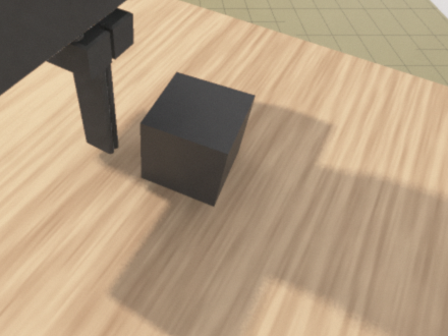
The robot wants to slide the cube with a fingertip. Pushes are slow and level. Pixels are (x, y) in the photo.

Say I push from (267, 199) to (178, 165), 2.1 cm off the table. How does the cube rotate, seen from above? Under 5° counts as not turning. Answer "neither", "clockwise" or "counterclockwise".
clockwise
